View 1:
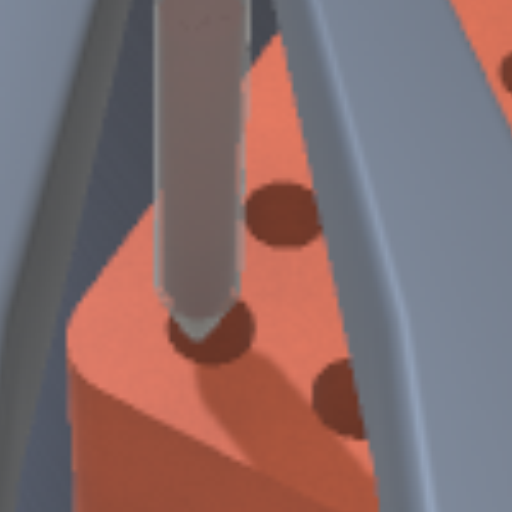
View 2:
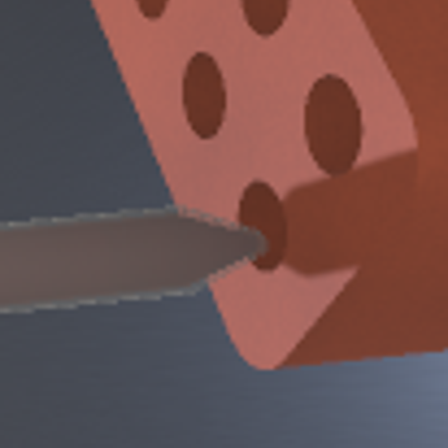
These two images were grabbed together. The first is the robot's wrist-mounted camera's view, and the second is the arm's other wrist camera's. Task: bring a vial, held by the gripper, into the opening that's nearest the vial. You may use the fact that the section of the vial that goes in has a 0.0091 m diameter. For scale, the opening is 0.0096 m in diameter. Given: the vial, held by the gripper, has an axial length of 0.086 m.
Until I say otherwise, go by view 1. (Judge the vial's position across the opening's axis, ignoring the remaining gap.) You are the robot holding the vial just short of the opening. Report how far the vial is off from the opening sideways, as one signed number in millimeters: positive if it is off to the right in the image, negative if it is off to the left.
-1.5 mm

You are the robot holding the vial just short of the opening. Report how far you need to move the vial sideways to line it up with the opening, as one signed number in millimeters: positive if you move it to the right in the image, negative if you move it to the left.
+1.5 mm
